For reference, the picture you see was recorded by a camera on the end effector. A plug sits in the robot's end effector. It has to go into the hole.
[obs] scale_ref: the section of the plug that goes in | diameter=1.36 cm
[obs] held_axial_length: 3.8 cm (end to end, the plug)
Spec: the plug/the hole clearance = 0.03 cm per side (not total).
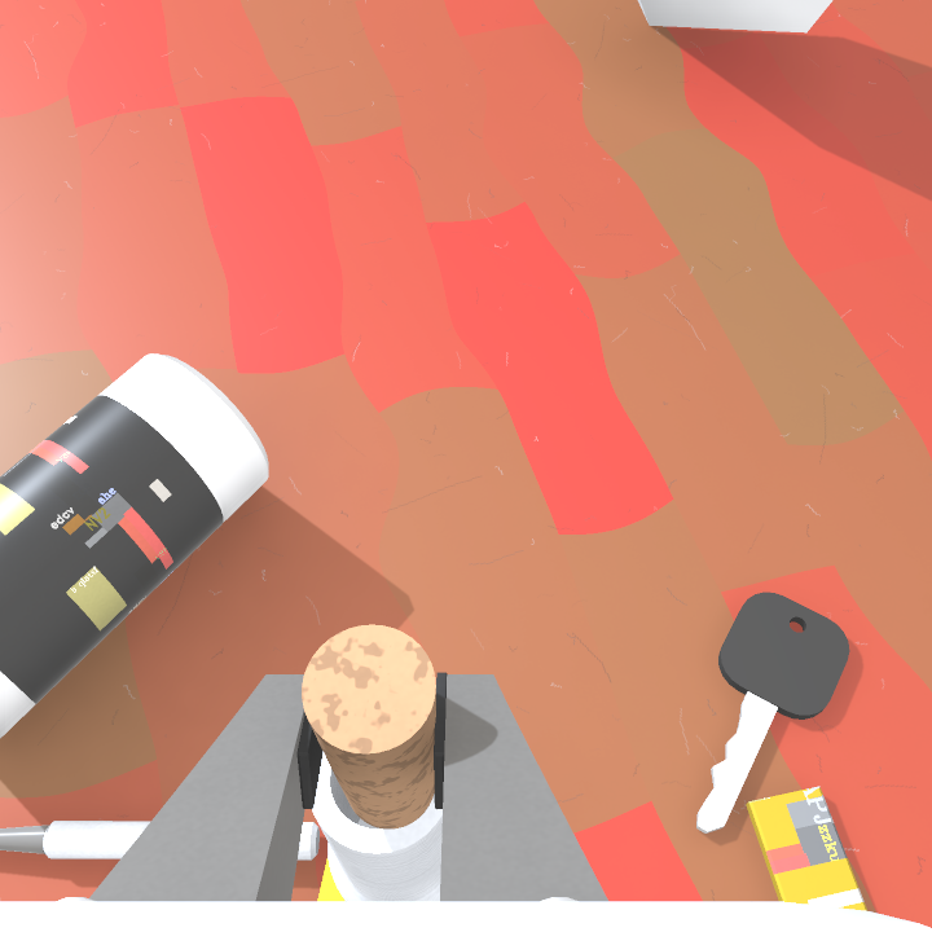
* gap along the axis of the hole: 4.1 mm

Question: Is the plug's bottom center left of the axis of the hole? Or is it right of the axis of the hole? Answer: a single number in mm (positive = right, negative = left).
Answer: +1.3
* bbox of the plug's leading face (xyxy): [346, 738, 435, 829]
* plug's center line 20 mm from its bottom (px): (380, 739)
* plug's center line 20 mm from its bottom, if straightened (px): (380, 739)

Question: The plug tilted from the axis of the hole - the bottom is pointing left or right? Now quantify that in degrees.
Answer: 0°
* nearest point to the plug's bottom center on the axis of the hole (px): (377, 769)
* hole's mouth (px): (379, 777)

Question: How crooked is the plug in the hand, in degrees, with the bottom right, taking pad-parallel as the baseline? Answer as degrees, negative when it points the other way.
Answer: 0
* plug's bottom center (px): (390, 782)
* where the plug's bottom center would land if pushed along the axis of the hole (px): (392, 790)

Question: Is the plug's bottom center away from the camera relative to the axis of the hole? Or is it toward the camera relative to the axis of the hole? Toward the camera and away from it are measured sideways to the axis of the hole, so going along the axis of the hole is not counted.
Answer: toward
